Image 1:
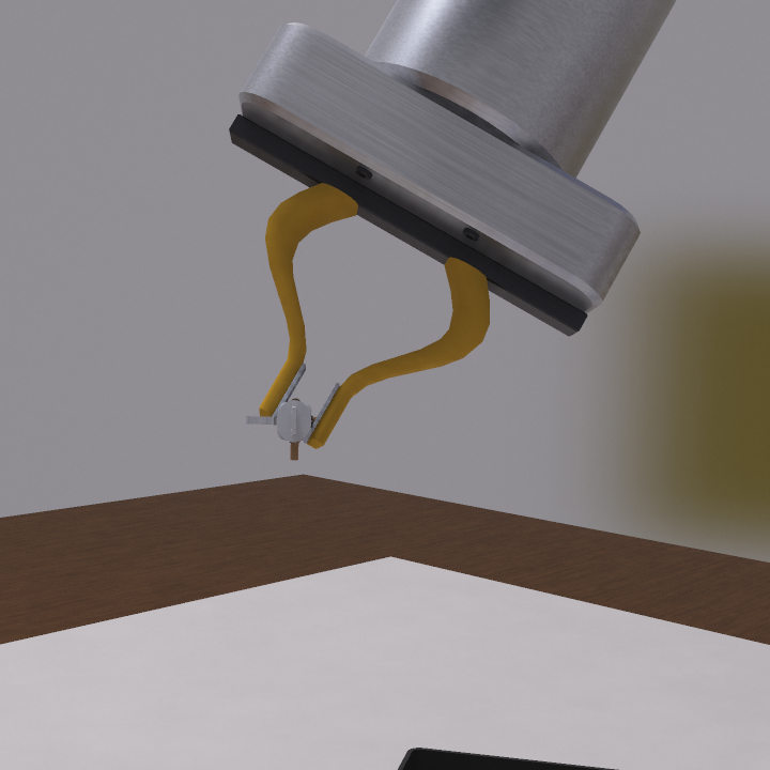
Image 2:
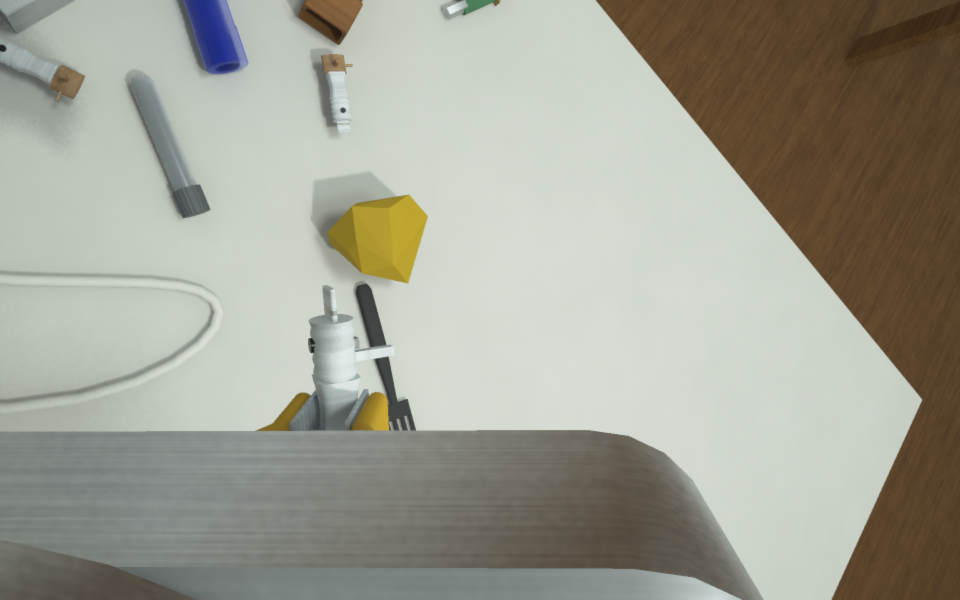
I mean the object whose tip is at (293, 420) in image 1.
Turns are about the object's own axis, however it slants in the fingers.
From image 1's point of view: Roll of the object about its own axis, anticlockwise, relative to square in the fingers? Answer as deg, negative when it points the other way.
+28

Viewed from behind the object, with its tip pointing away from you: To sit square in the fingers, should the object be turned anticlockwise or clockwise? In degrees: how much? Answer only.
anticlockwise, 28 deg

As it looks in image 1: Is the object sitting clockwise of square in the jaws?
no
